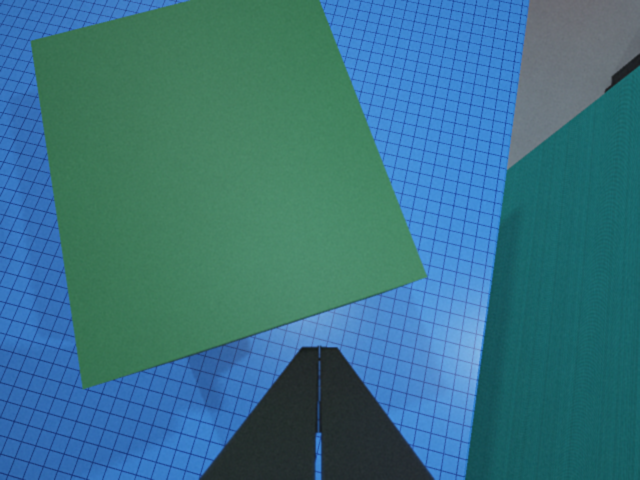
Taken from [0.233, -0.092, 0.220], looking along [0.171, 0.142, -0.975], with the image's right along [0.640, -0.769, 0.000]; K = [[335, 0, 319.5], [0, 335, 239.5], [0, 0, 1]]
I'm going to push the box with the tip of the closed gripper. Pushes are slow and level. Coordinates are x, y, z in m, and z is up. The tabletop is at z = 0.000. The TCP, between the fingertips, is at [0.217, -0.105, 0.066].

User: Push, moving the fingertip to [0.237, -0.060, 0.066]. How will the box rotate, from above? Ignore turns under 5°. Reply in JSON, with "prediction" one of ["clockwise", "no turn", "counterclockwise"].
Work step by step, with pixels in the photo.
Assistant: The push goes from [319, 364] to [273, 264].
In the photo, it goes mostly up.
The center of mass is at [238, 190]. Projected to the push's height, it's at [229, 176].
The push's line passes through the center of mass.
Pushing up, through the center of mass, slides it with almost no turn.
Answer: {"prediction": "no turn"}

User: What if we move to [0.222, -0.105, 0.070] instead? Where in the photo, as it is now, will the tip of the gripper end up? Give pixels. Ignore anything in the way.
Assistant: [326, 357]

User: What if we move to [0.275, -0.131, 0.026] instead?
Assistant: [419, 303]

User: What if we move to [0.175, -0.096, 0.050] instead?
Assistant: [246, 419]

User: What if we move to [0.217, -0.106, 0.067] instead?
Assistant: [321, 366]

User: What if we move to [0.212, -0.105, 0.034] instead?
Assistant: [313, 363]

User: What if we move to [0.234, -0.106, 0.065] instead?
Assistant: [345, 335]

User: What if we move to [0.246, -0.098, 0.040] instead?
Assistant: [344, 303]

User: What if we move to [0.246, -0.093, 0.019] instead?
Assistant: [335, 299]
